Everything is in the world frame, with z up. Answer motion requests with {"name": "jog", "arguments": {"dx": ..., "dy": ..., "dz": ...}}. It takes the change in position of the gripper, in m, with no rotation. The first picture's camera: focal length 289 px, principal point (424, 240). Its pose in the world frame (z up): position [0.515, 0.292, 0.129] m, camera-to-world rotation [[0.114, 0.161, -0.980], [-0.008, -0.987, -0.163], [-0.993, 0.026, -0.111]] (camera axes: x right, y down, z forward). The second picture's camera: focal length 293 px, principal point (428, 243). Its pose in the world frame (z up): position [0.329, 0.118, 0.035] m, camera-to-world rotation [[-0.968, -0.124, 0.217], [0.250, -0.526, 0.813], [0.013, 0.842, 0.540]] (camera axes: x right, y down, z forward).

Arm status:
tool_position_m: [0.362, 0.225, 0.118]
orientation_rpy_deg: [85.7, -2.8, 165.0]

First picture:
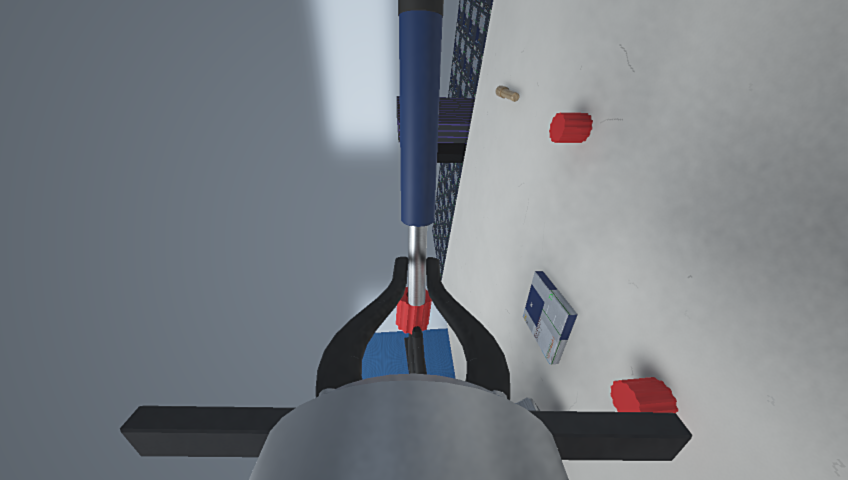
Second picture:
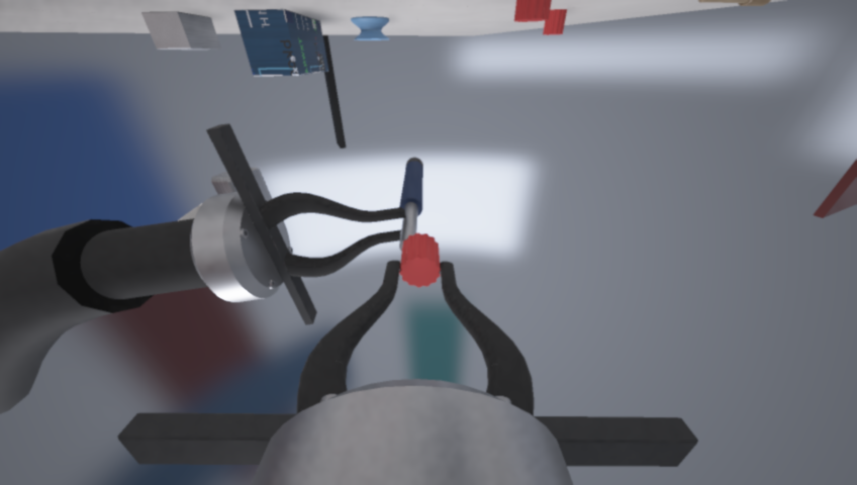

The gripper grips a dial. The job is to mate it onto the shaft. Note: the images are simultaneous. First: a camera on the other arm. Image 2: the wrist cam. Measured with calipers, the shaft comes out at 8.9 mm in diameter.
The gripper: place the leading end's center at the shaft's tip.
{"name": "jog", "arguments": {"dx": 0.007, "dy": -0.001, "dz": 0.000}}

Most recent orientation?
[85.7, -2.8, 165.0]
